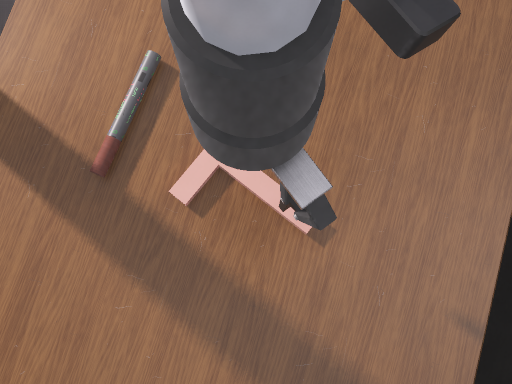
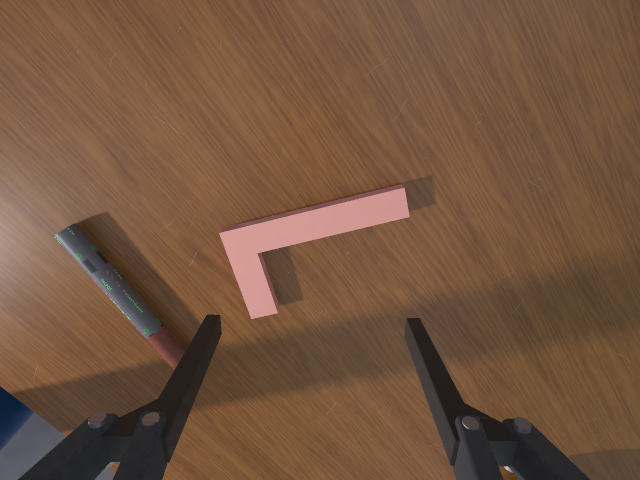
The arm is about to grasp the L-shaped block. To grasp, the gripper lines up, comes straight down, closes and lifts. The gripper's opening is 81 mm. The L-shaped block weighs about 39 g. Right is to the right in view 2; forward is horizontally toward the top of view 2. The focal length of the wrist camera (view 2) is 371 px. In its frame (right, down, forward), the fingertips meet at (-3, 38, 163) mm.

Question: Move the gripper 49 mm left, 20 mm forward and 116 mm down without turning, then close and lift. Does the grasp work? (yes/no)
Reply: no
